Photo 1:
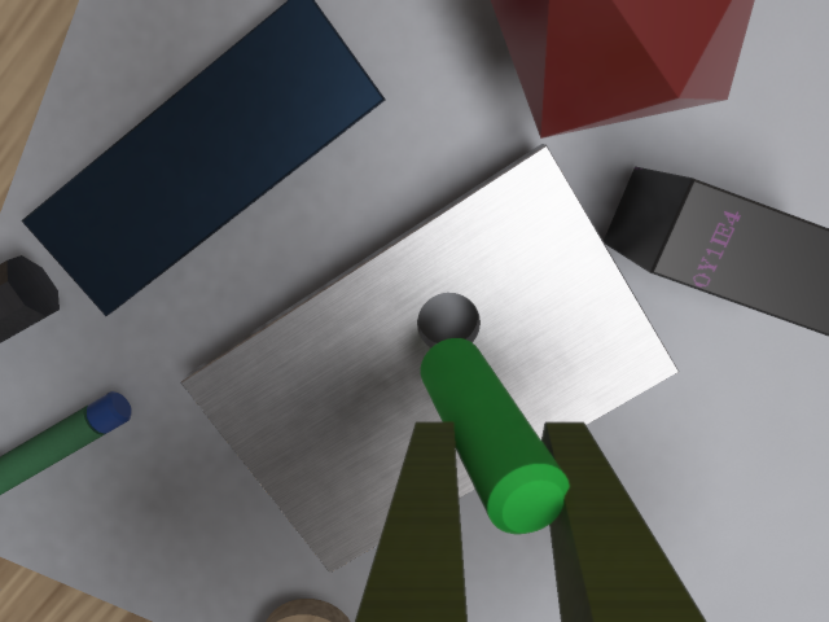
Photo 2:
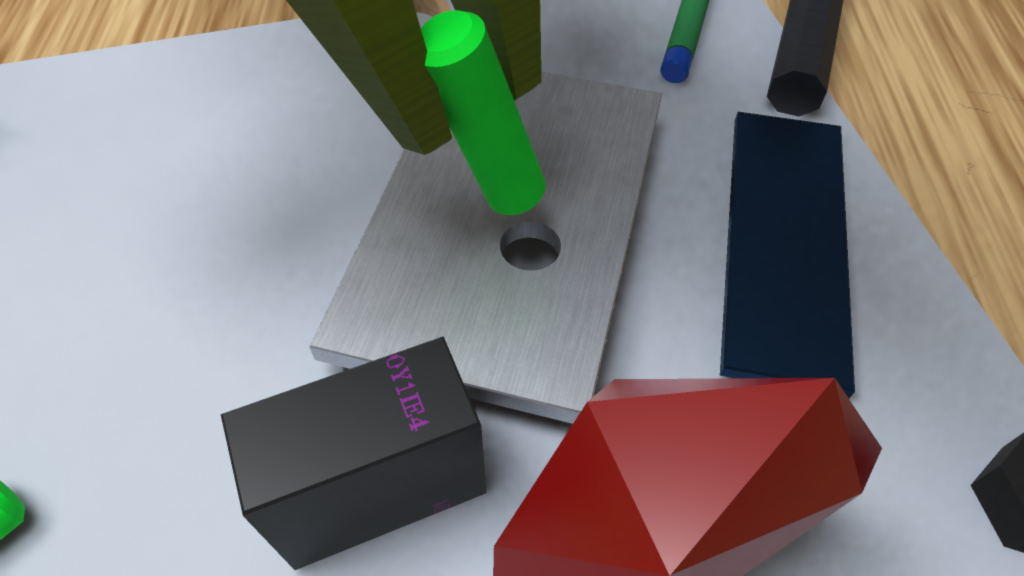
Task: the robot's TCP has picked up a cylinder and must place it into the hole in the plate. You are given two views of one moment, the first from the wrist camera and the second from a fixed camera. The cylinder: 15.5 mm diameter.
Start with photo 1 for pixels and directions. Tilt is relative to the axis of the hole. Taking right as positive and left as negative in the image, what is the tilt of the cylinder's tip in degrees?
-12°
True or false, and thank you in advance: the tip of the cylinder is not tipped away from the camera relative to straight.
True
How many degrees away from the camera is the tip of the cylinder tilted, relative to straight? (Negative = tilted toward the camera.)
-12°
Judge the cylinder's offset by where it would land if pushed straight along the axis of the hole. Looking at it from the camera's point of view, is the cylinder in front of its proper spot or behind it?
behind
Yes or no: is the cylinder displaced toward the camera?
No
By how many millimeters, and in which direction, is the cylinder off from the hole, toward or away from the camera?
5.5 mm away from the camera
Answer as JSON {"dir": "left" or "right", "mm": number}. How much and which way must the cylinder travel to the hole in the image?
{"dir": "right", "mm": 1.4}
